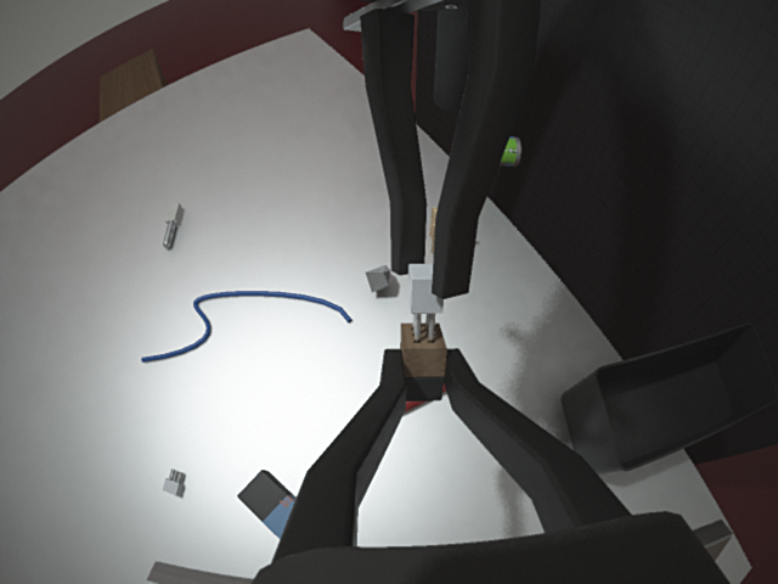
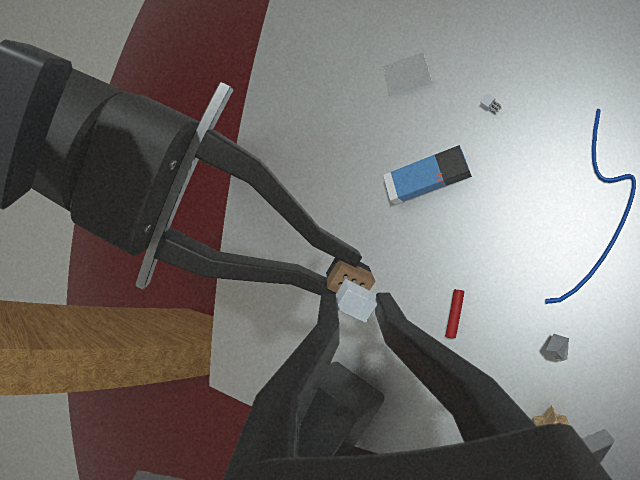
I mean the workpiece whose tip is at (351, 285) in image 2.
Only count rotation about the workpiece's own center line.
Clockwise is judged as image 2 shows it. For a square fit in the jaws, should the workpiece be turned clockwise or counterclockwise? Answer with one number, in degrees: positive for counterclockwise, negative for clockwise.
30
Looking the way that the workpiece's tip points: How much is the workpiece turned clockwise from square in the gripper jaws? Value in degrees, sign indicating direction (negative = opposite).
30
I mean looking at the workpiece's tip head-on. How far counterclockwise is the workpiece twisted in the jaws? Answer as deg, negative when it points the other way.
30
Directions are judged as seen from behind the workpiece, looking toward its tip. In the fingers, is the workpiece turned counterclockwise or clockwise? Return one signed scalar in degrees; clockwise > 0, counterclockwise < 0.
30
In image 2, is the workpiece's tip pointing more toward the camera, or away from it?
away
